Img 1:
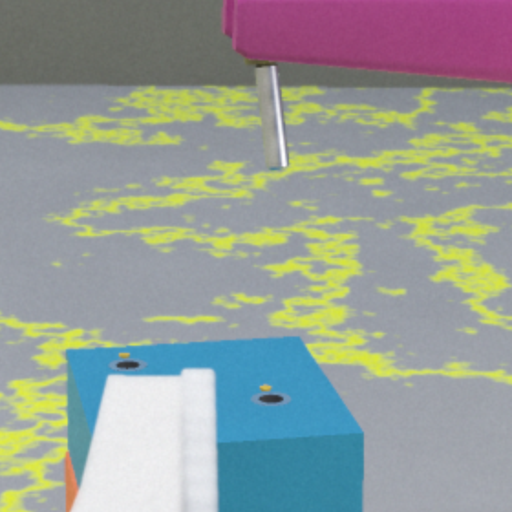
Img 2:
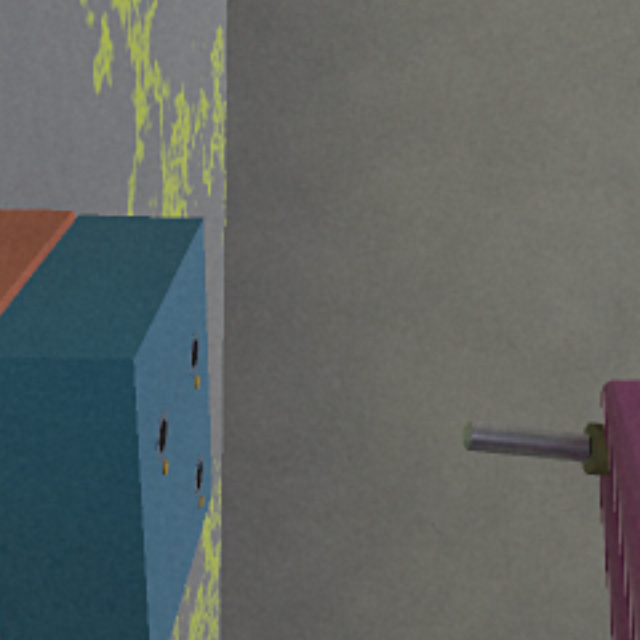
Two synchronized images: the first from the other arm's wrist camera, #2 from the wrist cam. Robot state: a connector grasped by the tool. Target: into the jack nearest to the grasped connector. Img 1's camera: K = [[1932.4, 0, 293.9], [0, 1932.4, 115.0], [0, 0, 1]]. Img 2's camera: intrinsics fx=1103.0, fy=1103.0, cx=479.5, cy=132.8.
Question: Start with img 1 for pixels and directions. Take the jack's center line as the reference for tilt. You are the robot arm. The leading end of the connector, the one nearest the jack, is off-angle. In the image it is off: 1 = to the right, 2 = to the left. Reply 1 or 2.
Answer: 1
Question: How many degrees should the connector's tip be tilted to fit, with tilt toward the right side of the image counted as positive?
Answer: -7°
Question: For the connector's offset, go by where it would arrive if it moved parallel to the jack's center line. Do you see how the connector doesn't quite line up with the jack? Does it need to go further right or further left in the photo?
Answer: It needs to go further left.
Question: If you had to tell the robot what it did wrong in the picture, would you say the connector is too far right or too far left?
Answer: I'd say it's too far right.
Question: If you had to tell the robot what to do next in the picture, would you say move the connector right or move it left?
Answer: I'd say move it left.
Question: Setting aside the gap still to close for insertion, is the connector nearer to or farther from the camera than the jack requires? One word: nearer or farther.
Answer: nearer
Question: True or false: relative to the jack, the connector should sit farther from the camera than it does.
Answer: True
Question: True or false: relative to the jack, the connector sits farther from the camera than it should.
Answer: False
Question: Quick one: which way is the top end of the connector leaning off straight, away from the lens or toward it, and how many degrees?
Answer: Away from the lens, 8°
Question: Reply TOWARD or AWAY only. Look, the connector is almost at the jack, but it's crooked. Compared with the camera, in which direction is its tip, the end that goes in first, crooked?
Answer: TOWARD
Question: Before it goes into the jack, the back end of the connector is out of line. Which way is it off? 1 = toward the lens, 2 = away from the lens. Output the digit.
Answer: 2
